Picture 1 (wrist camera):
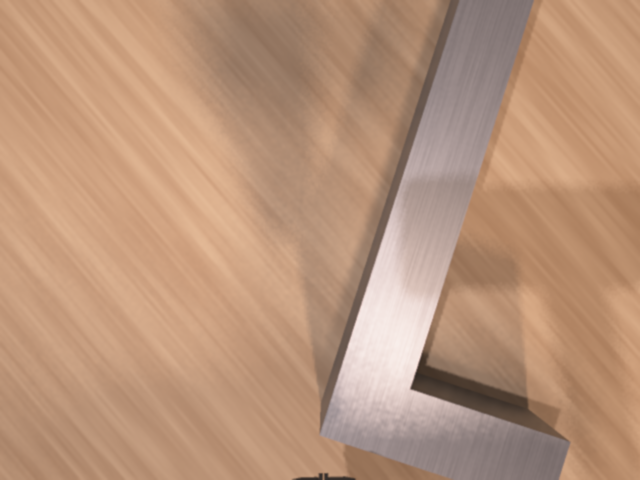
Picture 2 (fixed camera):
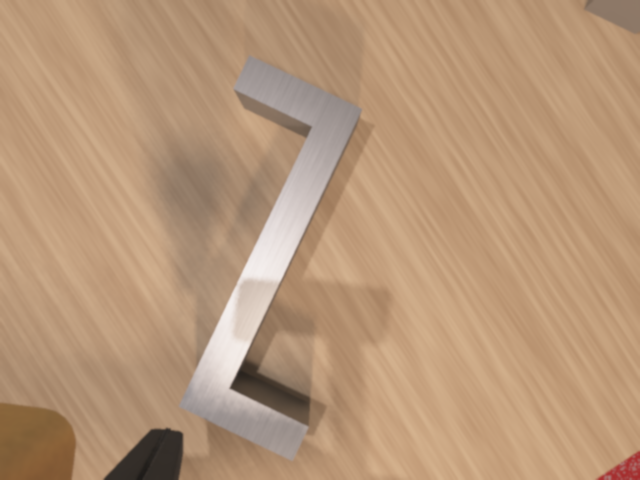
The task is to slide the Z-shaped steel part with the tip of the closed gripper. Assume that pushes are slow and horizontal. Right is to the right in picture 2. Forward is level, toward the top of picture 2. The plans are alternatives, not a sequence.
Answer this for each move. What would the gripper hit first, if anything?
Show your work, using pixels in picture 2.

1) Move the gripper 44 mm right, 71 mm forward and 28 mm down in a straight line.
Path of the gripper's tip: (168, 438) to (291, 246)
Height above the table: 33 mm to 6 mm
After 27 mm, a finger hits the Z-shaped steel part at (209, 382).
Answer: The Z-shaped steel part

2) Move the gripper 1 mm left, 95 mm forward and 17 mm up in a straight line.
Path of the gripper's tip: (168, 438) to (145, 178)
Height above the table: 33 mm to 51 mm
Nothing is in the way.
Answer: Nothing
